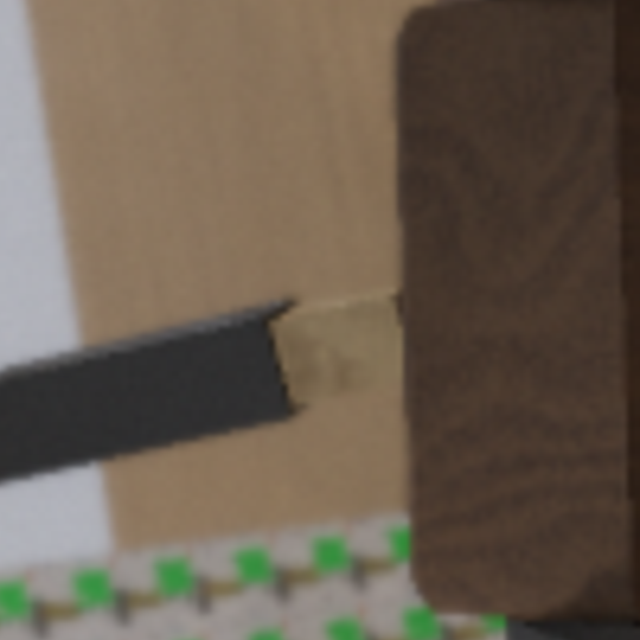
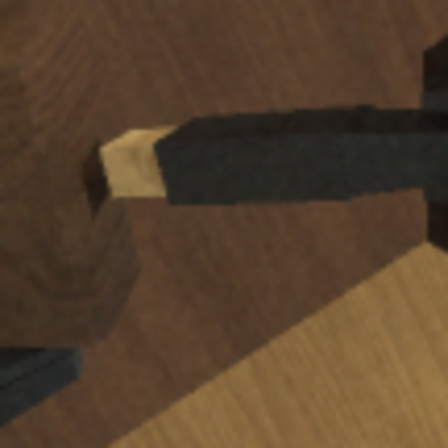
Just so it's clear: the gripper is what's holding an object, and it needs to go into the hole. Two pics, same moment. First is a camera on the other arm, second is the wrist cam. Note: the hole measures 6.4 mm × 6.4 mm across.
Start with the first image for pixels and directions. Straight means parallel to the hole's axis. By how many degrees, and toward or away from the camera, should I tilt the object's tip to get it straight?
16 degrees, toward the camera.

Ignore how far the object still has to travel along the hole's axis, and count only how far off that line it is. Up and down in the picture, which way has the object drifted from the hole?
Down

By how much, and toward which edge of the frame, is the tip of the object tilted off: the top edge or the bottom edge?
11° toward the top edge

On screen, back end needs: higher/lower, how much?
Higher, 11°

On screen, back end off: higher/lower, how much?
Lower, 11°
